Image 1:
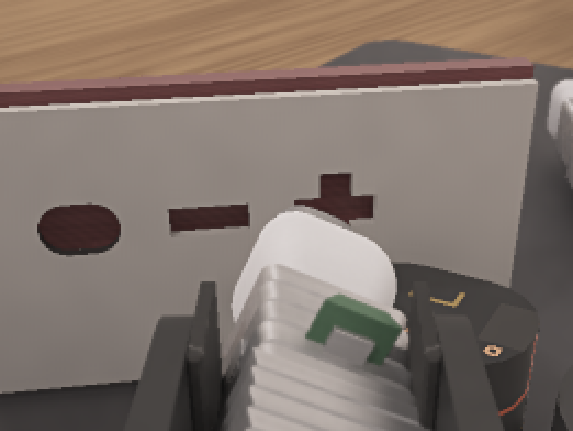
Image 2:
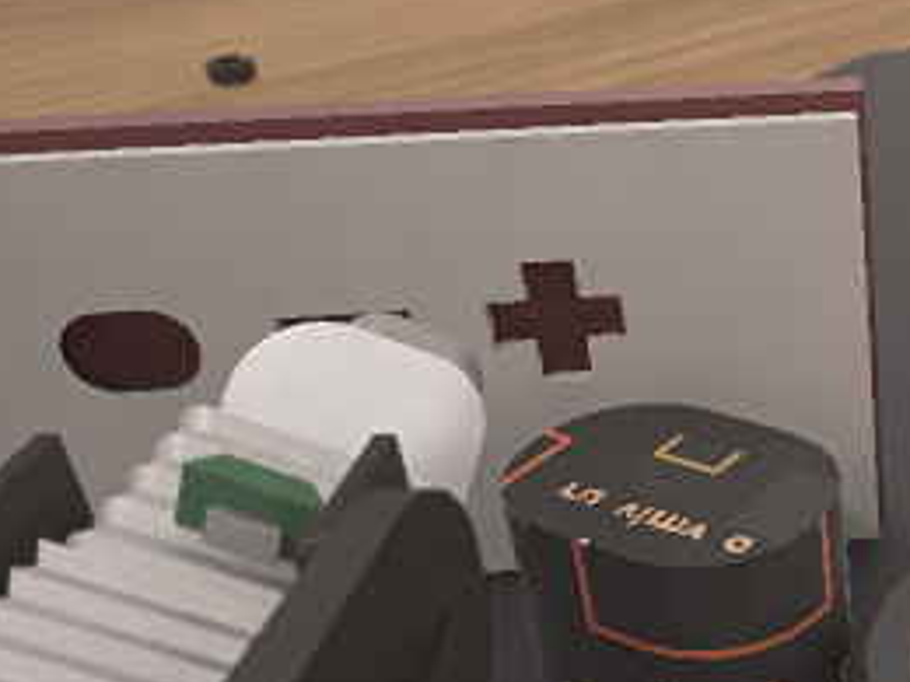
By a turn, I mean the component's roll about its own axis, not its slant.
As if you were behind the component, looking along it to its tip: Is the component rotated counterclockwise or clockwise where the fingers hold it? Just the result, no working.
Clockwise
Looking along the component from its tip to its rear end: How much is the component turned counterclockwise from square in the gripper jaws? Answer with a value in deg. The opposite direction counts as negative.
24.4
